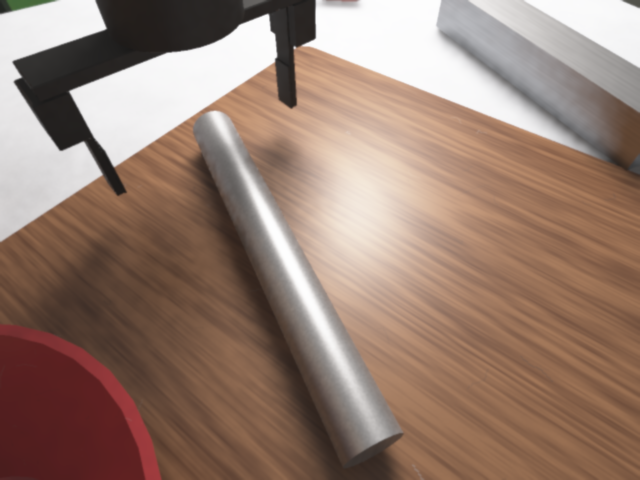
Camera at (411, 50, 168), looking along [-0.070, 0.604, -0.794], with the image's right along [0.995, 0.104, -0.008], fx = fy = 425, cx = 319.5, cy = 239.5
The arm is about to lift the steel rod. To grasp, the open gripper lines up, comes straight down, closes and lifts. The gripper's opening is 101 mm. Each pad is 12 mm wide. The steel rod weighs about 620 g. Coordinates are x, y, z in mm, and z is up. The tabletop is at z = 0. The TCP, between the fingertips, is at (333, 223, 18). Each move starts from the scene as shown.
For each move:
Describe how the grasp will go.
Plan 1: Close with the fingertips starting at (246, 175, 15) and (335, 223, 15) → A finger hits the steel rod on the way in.
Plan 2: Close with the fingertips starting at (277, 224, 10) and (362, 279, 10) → The fingers miss it, and close on air.
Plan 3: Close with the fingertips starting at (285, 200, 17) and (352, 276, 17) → It slips out as the fingers close.
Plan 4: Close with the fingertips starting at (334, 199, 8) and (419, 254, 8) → It swings in the fingers, since they grip too far from its center of mass.
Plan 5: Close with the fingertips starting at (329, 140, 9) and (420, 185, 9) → It's held firmly, and lifts cleanly.
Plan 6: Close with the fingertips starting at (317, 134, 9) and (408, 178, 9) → It's held firmly, and lifts cleanly.
